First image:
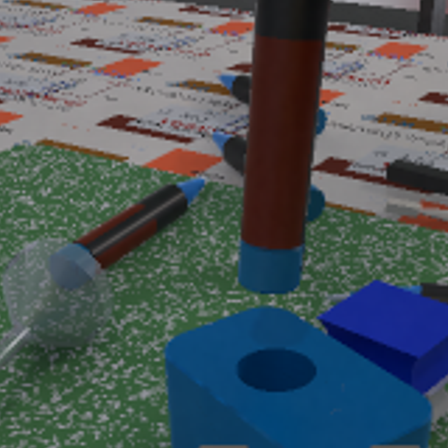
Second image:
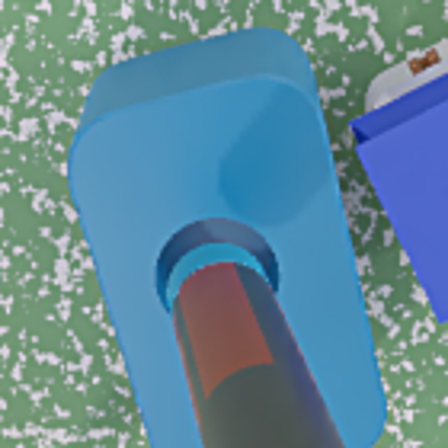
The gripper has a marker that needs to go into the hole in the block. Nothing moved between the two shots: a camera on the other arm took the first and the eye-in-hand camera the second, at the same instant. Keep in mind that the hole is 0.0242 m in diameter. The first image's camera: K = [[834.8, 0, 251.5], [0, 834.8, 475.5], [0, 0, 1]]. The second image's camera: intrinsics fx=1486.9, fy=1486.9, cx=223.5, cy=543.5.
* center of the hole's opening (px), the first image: (276, 369)
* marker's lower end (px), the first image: (268, 284)
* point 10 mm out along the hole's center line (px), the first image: (276, 340)
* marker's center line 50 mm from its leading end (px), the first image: (284, 96)
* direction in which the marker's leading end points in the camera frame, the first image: [-0.07, 0.83, 0.55]
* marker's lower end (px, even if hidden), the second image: (216, 291)
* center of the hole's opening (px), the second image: (217, 278)
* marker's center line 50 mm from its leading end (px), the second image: (251, 390)
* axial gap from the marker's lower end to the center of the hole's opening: 24.9 mm
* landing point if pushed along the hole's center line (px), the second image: (217, 244)
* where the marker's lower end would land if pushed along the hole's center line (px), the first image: (267, 358)
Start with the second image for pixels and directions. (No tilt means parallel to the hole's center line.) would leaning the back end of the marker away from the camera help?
yes
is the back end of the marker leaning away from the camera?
no
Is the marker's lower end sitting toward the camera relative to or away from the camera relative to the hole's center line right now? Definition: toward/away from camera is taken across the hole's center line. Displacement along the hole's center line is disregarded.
toward
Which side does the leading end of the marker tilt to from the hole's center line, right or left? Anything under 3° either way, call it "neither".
left
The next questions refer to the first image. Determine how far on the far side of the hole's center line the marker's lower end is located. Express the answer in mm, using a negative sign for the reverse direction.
6.3
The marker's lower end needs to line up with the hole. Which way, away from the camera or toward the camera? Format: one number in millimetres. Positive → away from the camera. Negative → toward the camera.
-6.3
